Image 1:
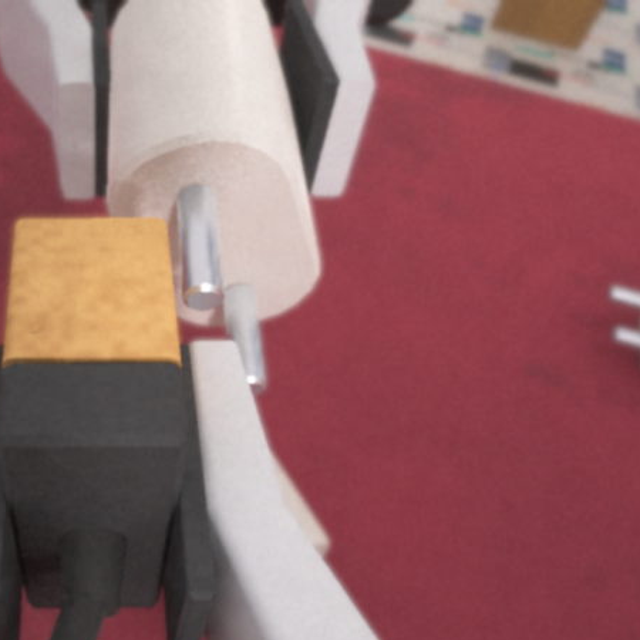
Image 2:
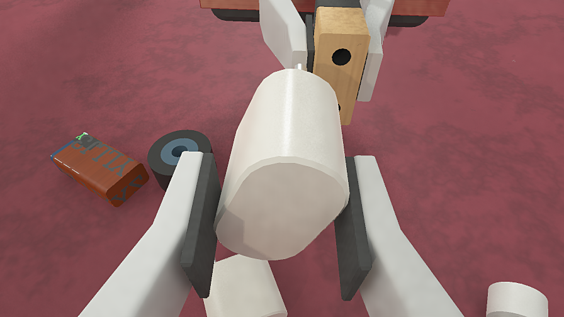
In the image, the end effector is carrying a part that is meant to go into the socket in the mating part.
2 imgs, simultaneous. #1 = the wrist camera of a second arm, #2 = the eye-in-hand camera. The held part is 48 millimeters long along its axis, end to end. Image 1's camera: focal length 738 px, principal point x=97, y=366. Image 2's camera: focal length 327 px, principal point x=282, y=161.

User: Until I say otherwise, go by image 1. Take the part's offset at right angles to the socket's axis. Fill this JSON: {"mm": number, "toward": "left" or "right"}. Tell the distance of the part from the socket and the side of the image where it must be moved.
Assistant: {"mm": 14.9, "toward": "left"}
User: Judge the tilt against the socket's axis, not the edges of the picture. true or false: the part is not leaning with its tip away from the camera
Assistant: false
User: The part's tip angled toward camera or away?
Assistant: away
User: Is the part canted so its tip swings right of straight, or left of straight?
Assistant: Left
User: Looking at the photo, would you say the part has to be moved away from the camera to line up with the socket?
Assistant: No
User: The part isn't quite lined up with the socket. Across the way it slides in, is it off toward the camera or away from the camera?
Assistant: away
